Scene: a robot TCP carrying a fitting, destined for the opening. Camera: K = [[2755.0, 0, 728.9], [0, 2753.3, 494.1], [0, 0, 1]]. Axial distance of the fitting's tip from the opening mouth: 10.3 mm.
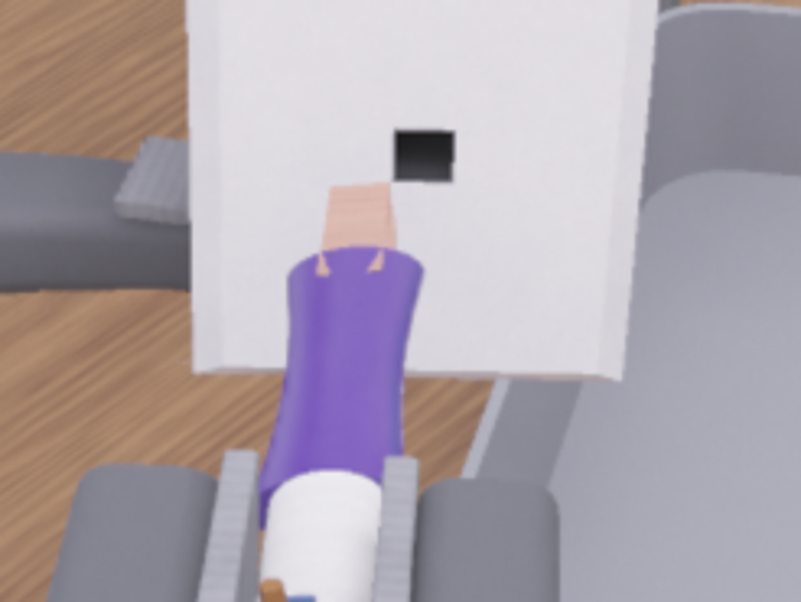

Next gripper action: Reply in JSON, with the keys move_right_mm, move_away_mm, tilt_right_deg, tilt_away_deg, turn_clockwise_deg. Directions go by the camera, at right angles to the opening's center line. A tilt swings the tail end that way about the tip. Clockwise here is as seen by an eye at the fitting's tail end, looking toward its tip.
{"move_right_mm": 4.0, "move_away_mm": 2.2, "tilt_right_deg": 3, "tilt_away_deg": 5, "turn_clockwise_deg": 9}
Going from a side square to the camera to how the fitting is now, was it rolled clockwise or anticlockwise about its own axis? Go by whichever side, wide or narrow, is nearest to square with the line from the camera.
Anticlockwise
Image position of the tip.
(363, 209)
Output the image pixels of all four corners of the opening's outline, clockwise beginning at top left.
(393, 127), (456, 129), (454, 183), (391, 182)
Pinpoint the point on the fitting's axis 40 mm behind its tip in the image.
(322, 558)
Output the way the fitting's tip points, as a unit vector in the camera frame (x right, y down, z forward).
[-0.06, -0.53, 0.85]
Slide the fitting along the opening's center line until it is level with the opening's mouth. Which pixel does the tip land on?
(362, 128)
